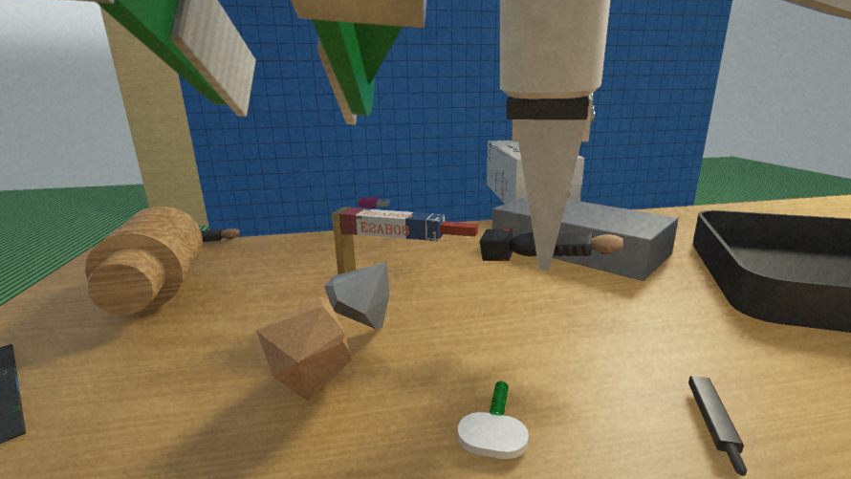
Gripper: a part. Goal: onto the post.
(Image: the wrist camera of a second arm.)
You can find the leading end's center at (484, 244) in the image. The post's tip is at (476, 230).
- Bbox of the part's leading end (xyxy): [478, 228, 489, 261]
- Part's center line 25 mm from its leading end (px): (532, 244)
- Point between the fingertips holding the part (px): (545, 259)
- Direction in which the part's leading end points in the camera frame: [-0.93, 0.01, 0.37]
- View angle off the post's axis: 80°
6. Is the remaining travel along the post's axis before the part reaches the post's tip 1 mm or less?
No
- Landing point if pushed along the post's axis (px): (476, 244)
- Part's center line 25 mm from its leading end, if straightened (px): (532, 248)
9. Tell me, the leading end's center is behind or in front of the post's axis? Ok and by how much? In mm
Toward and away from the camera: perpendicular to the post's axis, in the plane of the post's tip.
Unclear from this view: somewhere between 3.0 mm in front and 10.0 mm behind. I'd look again from closer, or from another side.
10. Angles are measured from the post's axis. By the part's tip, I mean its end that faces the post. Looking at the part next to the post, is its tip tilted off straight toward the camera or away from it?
Its tip is tilted off away from the camera.
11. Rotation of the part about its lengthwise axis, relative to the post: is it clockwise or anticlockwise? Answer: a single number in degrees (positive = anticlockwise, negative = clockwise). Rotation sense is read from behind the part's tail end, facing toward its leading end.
+7
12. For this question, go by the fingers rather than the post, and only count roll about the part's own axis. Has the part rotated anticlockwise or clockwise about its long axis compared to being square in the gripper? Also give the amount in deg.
3° clockwise
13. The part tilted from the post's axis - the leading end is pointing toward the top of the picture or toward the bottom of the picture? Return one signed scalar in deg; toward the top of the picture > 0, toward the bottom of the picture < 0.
-5
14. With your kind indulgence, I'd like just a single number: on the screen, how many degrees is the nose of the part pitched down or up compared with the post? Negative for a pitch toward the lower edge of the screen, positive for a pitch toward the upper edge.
-5°
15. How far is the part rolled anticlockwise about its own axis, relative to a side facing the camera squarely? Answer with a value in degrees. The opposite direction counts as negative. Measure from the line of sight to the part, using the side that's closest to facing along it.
+26
